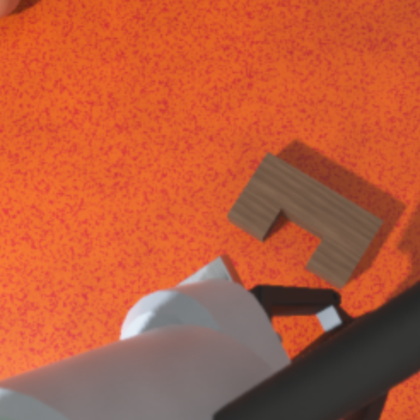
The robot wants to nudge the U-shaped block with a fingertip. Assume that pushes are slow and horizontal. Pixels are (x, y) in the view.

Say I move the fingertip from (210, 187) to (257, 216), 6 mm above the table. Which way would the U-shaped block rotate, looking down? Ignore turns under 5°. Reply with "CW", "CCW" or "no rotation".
CCW
